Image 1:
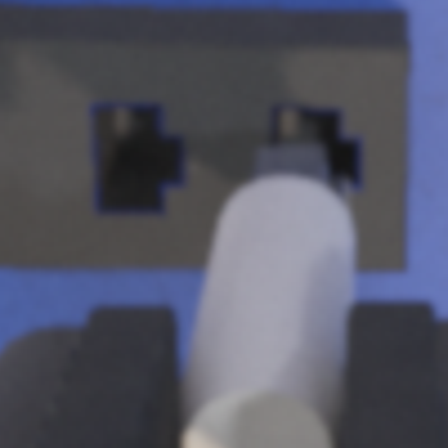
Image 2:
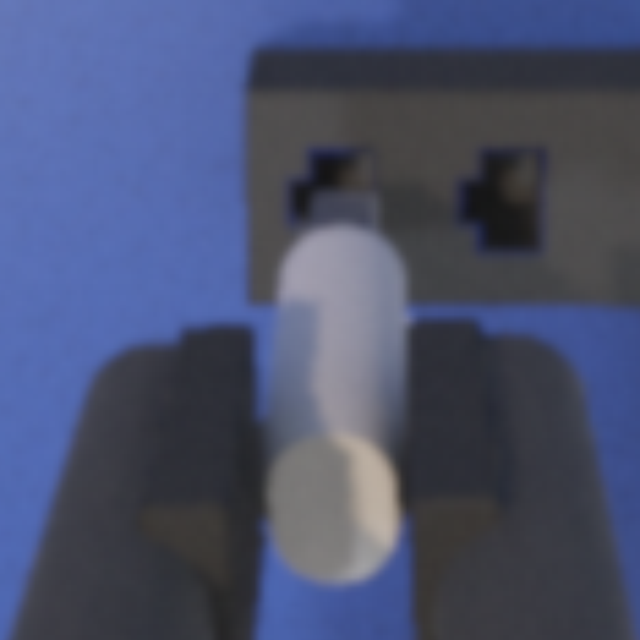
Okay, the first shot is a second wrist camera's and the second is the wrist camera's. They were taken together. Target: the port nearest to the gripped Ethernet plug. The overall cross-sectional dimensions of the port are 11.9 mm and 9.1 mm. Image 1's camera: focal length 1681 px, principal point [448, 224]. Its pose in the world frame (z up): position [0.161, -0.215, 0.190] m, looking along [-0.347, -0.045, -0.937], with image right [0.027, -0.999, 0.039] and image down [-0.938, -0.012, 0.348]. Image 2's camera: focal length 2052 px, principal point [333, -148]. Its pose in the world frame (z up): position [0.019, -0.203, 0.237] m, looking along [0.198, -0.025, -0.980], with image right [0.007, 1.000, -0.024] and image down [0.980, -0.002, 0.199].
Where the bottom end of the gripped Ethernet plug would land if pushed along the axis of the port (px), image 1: [299, 163]
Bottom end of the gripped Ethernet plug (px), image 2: [347, 242]
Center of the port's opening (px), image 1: [307, 162]
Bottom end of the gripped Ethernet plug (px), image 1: [294, 200]
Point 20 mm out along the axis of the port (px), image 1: [299, 227]
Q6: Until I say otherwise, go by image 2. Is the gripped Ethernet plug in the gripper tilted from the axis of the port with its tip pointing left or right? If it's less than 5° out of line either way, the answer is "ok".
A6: ok
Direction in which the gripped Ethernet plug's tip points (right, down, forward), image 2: [0.03, -0.19, 0.98]
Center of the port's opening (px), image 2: [341, 201]
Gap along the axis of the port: 12.0 mm
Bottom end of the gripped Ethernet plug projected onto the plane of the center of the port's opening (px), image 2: [348, 201]
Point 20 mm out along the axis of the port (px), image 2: [337, 272]
